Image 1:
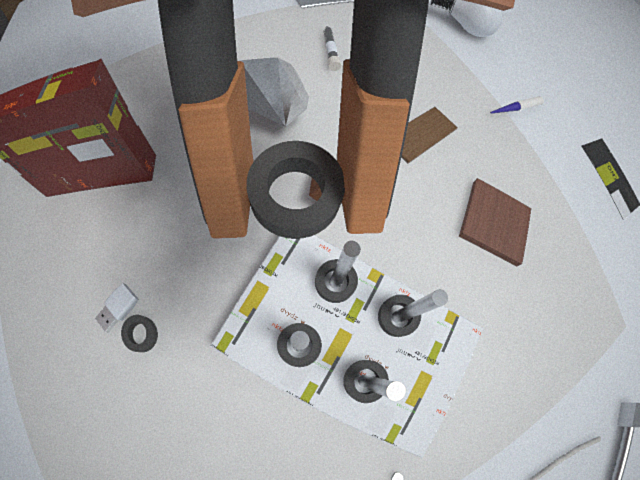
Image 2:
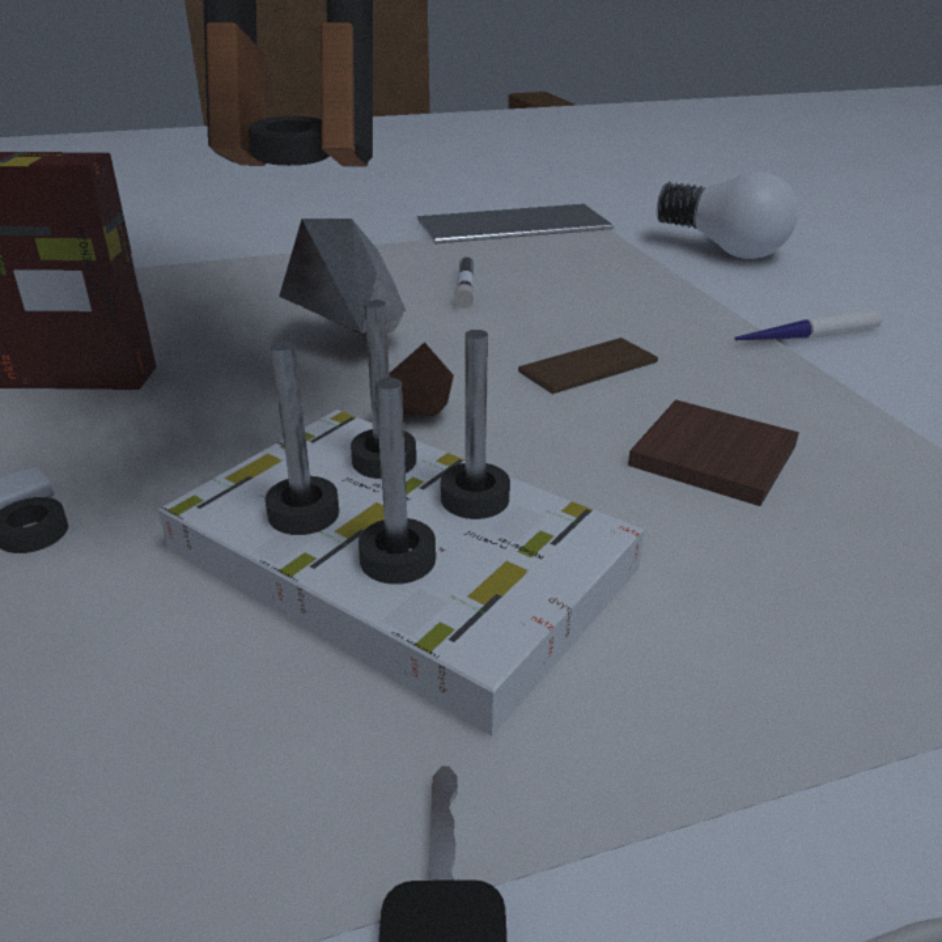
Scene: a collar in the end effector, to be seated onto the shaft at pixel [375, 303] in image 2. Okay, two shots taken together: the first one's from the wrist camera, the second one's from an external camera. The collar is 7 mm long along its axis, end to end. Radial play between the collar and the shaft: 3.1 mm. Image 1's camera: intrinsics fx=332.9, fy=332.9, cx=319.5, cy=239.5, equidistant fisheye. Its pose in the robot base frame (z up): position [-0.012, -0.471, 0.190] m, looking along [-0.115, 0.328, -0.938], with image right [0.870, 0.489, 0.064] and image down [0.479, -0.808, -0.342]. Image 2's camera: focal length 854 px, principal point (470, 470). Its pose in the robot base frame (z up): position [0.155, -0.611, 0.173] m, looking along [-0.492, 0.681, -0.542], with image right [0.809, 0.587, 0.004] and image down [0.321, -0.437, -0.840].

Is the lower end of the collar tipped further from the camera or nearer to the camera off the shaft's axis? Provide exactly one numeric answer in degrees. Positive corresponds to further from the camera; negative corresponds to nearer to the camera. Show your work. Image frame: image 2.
If it were straight, the collar would be seen about 78° from end-on
It's seen about 74° from end-on
Its rear end leans 78 - 74 = 4° nearer to the camera, so its lower end points further from the camera
Answer: 4

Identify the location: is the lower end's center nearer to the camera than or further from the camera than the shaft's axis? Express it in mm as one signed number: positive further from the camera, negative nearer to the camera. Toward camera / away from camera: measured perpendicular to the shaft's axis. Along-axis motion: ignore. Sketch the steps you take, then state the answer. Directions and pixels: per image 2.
Image 2: lower end at (292, 153), shaft at (375, 303)
Image 1: lower end at (295, 195), shaft at (352, 248)
Let g be the gap along the axis, d the offset away from image 2's camera, and s the offset to the right in image 2
s ≈ -20.4 mm
In image 2 it looks 42.0 mm out along the axis: 0.93 g + 0.37 d + 0.02 s = 42.0
In image 1 it looks -17.9 mm across the axis (right is positive): -0.67 d + 0.74 s = -17.9
Solving: g = 43.9 mm, d = 4.2 mm
Answer: 4.2

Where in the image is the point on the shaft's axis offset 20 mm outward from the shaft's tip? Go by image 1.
(361, 228)

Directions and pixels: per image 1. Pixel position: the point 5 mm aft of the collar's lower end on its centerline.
(295, 186)

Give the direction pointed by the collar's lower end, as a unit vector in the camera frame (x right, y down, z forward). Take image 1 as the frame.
[-0.09, 0.28, 0.96]

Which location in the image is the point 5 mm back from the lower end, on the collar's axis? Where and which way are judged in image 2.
(290, 135)

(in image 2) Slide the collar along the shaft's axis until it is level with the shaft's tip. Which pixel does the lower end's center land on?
(307, 302)

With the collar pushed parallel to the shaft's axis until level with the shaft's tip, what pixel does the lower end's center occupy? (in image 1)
(295, 251)

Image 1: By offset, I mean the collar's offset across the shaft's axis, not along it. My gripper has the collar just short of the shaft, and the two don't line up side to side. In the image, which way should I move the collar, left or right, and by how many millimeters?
Right, 19.8 mm

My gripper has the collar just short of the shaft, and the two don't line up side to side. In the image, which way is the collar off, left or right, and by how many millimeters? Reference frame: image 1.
Left, 19.8 mm
